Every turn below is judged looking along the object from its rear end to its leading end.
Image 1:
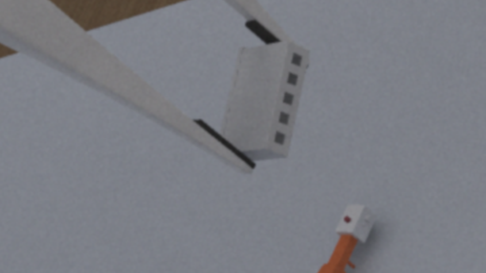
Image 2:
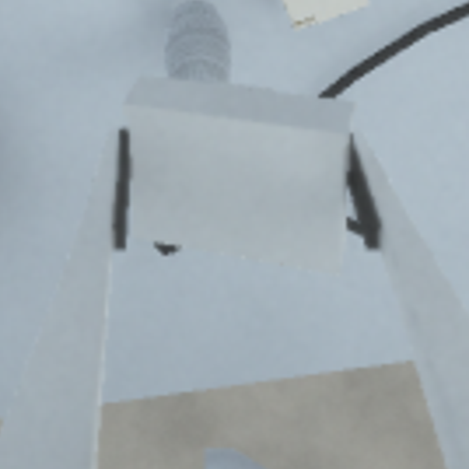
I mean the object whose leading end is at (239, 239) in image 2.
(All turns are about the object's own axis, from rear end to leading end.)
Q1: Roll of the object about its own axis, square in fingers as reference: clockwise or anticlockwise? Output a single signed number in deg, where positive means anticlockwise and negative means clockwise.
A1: -16
